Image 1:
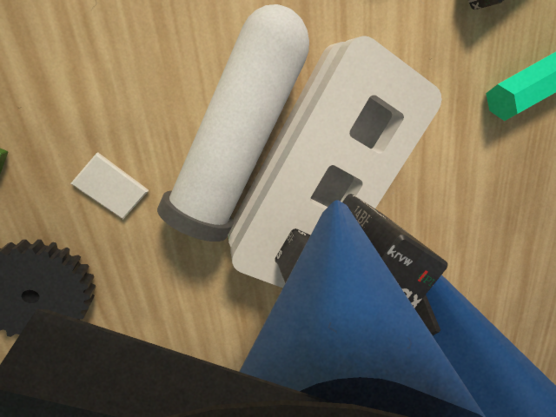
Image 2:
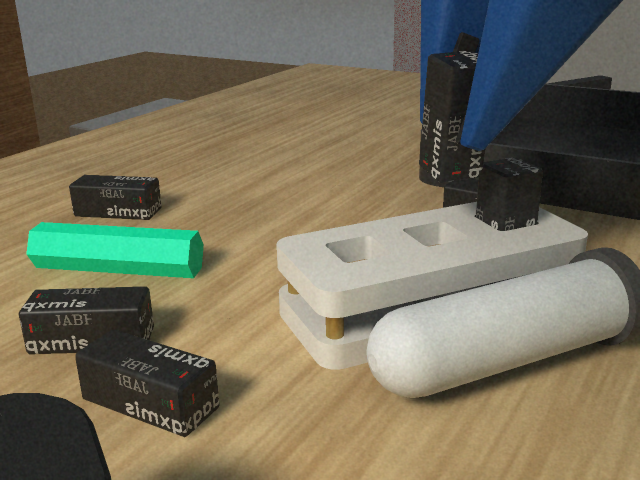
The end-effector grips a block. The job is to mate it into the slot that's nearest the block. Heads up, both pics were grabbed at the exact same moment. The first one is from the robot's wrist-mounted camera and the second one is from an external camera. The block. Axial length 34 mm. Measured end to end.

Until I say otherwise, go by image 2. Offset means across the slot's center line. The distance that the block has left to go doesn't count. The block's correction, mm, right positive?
-3 mm
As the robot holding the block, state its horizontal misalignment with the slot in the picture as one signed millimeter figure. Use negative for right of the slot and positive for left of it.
-3 mm
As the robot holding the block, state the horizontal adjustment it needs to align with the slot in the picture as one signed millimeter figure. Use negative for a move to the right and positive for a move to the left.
+3 mm
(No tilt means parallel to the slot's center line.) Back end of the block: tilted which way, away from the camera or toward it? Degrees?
Toward the camera, 5°
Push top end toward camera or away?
away
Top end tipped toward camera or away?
toward
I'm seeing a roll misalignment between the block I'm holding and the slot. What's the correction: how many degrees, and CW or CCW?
4° CCW
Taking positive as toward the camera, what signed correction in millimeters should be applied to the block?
+3 mm
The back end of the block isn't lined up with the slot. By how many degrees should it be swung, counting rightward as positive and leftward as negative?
-3°
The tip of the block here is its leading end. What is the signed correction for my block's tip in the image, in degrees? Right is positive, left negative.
3°
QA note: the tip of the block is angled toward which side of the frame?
Left
